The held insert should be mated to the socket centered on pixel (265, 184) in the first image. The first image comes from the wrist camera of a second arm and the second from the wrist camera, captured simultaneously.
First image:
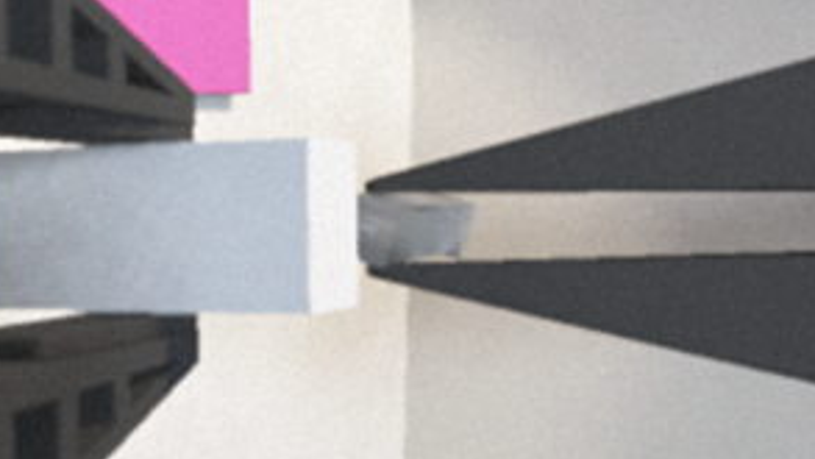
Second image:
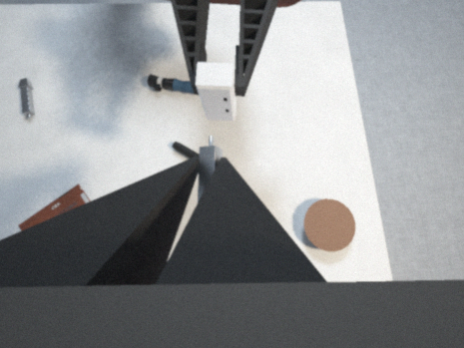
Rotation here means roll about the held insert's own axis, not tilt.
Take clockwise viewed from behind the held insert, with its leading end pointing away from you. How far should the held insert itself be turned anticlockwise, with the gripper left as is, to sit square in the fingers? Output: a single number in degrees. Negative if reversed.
-18
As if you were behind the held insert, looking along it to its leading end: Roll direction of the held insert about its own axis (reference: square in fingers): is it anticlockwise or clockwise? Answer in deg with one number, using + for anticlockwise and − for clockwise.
18
